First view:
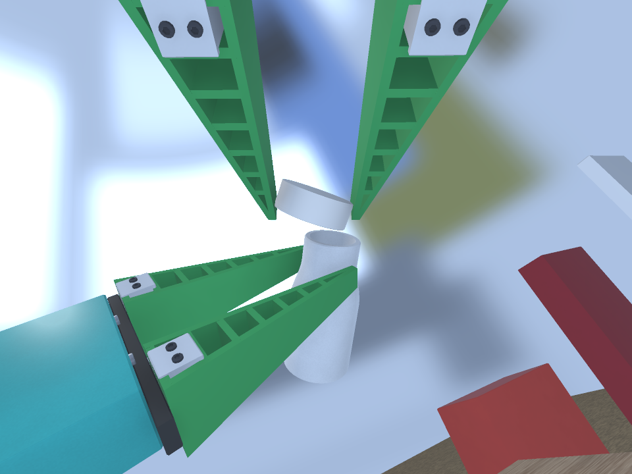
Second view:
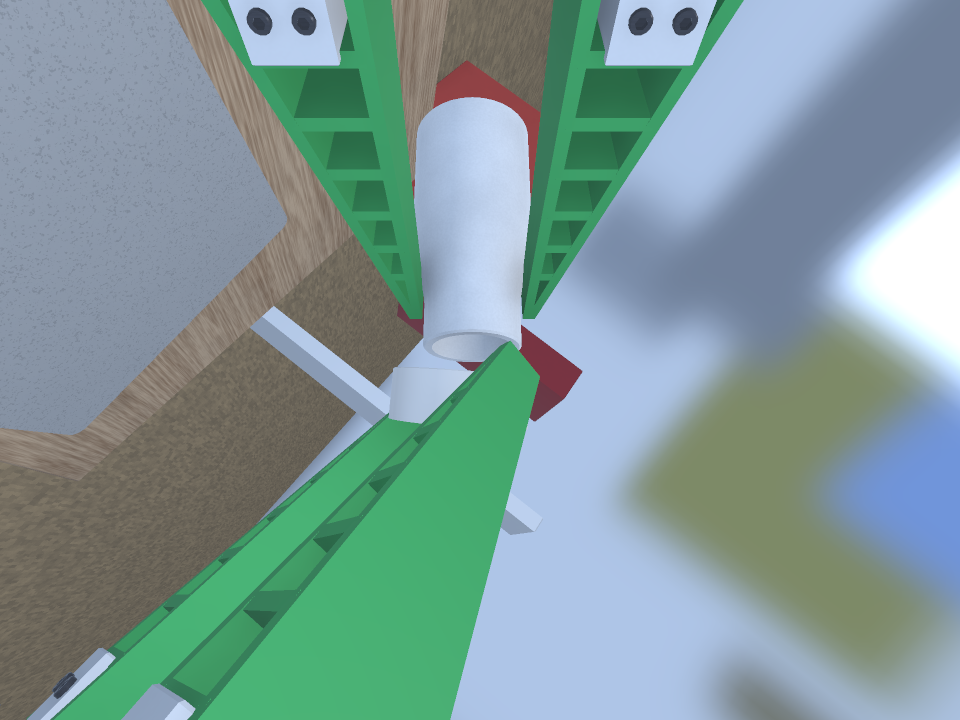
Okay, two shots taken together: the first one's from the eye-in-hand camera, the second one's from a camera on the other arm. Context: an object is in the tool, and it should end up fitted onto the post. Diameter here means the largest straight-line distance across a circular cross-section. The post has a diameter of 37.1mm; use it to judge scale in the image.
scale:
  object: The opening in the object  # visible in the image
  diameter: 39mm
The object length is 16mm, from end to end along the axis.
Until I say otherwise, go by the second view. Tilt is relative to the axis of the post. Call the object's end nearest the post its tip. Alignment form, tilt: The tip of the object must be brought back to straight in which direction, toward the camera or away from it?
The tip must be brought back 13° away from the camera.
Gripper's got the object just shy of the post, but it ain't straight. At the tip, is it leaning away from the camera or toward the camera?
Toward
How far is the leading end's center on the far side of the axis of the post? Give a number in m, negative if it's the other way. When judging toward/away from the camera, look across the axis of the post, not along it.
-0.024
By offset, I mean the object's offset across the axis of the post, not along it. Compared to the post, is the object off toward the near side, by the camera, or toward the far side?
Toward the near side, 24 mm.
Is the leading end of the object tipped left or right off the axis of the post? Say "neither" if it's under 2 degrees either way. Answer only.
right
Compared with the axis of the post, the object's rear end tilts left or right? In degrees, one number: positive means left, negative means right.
5
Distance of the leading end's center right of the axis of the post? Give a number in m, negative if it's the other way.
-0.003
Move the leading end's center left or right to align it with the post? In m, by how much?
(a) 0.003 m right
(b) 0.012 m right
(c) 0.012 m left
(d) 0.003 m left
a
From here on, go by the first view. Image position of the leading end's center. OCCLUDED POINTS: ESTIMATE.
x=309, y=216
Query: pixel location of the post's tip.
x=332, y=237
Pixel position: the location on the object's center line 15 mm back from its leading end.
x=317, y=192
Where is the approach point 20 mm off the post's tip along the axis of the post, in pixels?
x=336, y=208
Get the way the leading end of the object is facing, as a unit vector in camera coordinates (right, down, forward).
[-0.33, 0.92, 0.19]
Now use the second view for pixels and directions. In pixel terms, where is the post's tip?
x=472, y=348
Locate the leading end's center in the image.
x=462, y=373
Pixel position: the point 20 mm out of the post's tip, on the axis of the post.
x=472, y=400
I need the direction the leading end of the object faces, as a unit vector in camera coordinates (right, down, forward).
[0.08, -0.99, 0.08]
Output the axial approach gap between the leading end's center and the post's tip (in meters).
0.017 m
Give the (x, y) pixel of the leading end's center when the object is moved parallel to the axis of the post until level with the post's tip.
x=462, y=324
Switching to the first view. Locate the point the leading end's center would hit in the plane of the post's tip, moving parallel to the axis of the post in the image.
x=306, y=243
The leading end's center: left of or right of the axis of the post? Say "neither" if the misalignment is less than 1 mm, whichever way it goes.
left
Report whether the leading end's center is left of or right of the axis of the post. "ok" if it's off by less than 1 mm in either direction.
left
